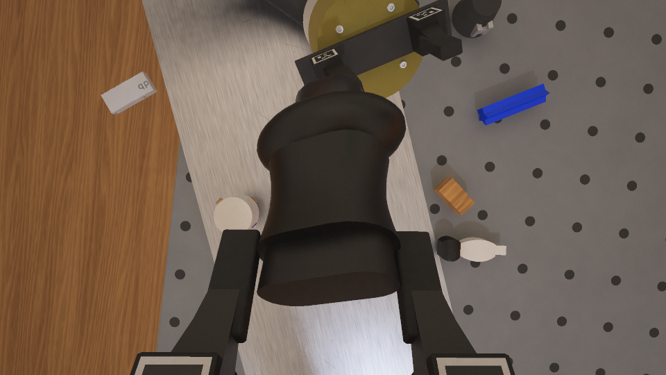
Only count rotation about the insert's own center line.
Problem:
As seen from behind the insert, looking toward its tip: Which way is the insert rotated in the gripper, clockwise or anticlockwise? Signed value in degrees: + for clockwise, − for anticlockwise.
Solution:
-23
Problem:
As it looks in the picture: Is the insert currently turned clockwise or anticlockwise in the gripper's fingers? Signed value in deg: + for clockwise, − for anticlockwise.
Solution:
-23
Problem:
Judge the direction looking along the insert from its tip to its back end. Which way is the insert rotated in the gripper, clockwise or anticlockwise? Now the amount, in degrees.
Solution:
23° clockwise
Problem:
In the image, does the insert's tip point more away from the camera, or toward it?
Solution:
away
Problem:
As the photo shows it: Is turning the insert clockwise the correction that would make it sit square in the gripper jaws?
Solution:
yes
